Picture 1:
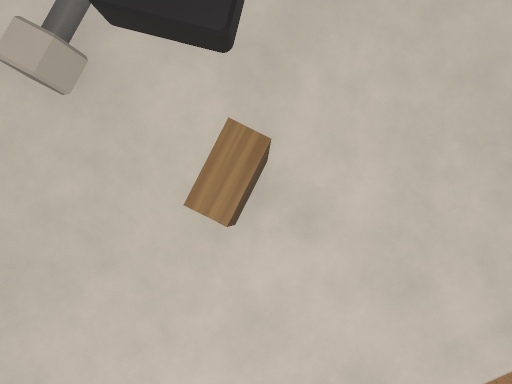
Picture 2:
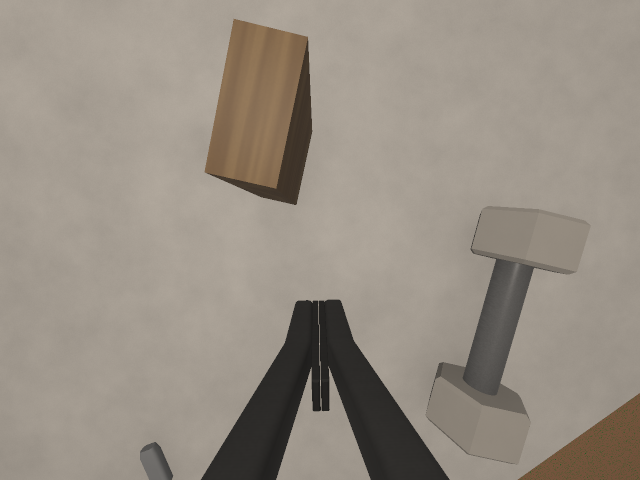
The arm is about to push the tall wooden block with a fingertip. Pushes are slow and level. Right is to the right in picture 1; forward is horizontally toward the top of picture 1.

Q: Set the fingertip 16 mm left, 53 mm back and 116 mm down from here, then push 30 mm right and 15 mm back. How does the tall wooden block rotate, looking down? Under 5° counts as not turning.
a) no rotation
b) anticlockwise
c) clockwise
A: c
